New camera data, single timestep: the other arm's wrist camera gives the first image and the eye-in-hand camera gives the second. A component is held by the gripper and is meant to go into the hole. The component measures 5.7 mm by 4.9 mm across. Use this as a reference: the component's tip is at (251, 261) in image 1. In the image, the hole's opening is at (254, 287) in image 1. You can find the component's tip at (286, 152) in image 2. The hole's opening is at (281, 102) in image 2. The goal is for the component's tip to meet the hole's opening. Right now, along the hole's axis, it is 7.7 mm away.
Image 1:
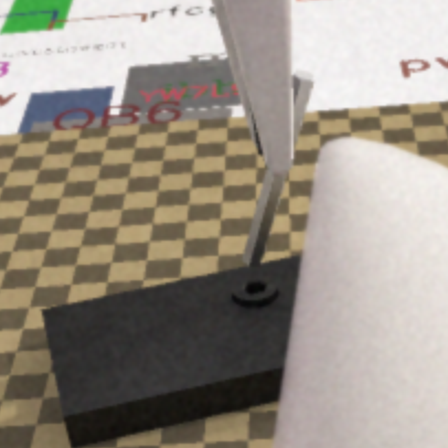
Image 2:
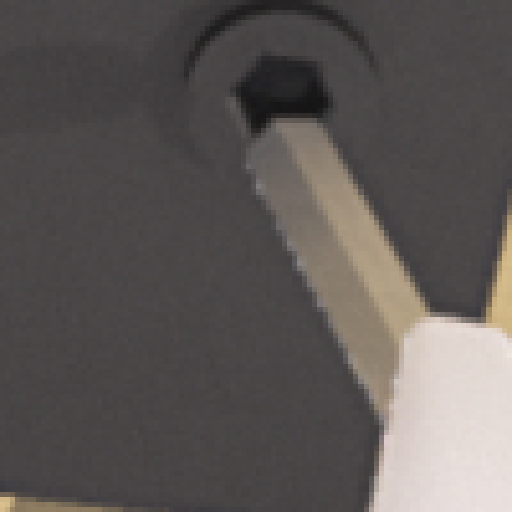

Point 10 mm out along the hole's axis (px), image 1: (251, 254)
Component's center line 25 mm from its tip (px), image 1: (275, 178)
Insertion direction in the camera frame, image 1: [0.09, 0.77, 0.63]
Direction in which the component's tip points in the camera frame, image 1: [-0.23, 0.73, 0.64]
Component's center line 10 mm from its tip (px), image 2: (338, 246)
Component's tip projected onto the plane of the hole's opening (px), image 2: (282, 99)
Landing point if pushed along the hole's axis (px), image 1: (254, 286)

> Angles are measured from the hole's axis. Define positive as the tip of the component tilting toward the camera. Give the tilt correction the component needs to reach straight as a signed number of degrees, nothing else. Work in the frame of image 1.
3

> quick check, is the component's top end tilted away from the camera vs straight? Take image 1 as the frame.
no

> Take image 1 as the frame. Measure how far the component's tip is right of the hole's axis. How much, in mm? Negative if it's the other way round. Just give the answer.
0.0

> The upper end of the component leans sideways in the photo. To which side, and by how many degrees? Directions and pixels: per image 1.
Right, 18°

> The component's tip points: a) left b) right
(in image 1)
a
